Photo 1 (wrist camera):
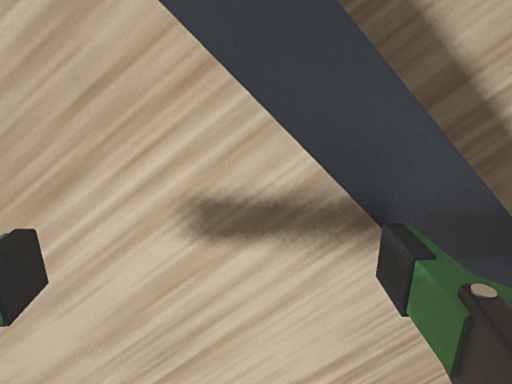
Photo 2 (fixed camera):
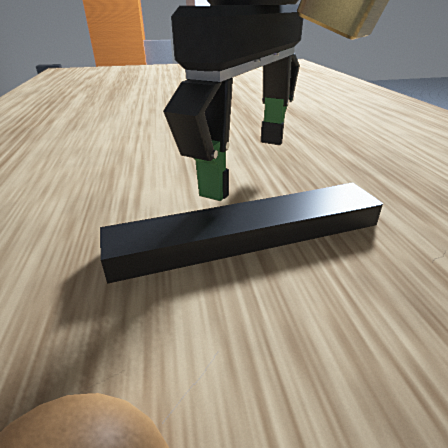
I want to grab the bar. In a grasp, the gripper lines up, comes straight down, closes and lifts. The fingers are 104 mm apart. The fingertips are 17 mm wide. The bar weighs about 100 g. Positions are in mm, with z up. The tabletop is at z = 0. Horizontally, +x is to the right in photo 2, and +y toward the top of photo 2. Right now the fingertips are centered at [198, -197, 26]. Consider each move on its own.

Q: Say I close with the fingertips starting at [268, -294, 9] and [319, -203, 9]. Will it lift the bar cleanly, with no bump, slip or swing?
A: No

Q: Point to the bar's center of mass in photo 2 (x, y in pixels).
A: [247, 226]

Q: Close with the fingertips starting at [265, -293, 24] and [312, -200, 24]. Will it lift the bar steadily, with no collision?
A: No.

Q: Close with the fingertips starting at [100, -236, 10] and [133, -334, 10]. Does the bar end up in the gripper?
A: Yes

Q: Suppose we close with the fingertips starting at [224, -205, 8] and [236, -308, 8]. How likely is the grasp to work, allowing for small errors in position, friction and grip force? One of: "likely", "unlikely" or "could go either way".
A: likely

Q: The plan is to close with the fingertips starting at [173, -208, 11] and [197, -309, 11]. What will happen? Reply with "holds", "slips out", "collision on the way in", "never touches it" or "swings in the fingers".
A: holds

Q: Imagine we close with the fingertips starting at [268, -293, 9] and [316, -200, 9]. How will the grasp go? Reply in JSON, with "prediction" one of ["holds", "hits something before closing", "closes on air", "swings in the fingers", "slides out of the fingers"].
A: {"prediction": "slides out of the fingers"}

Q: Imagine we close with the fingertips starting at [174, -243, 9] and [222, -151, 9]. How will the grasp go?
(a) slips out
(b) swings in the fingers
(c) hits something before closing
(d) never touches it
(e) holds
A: c

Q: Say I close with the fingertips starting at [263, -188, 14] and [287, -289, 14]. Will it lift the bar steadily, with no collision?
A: Yes

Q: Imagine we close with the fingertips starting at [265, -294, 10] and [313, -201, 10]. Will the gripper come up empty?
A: Yes

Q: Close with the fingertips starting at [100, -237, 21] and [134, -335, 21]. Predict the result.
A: The fingers miss it, and close on air.

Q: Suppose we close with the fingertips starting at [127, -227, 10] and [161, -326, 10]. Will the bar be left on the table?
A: No.

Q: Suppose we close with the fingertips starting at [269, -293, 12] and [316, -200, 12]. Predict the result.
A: A finger catches its edge, and pushes it aside.
